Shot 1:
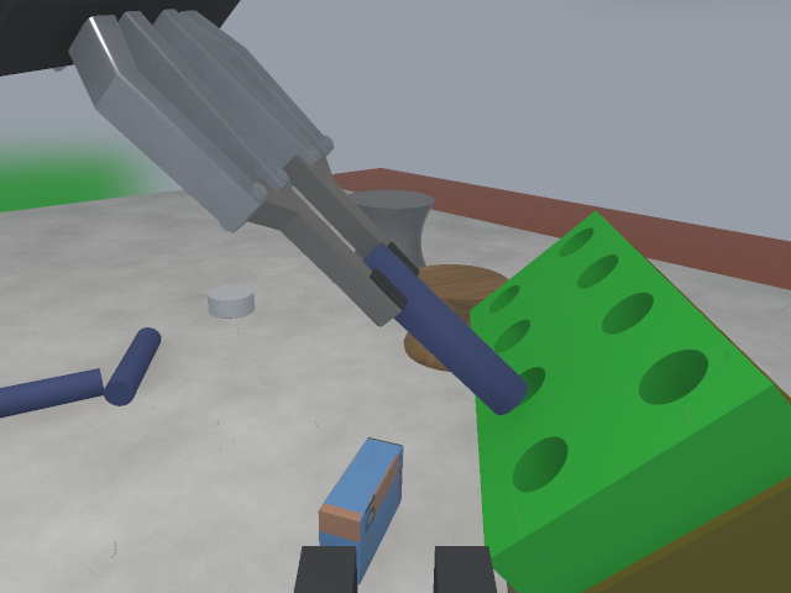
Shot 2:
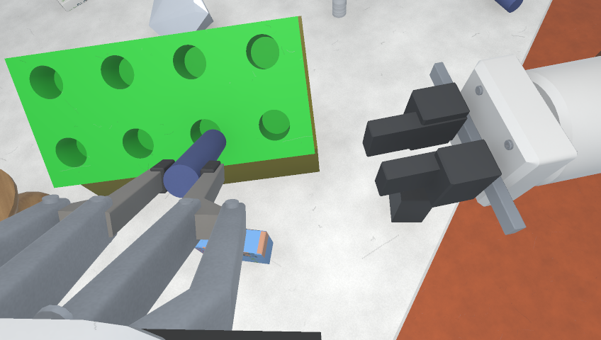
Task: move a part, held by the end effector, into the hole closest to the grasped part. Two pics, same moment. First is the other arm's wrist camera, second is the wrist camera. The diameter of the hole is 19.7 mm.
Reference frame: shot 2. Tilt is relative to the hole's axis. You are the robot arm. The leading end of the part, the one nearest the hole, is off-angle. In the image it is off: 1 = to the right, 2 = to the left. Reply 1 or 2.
2

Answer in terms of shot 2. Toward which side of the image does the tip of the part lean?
Left

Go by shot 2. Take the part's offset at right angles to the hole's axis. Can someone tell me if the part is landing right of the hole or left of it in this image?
It's landing right of it.

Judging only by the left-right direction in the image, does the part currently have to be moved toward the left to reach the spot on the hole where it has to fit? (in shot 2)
Yes

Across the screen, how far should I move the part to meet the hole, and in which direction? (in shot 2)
5 mm to the left

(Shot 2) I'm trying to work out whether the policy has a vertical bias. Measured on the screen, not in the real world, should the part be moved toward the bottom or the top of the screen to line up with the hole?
Top
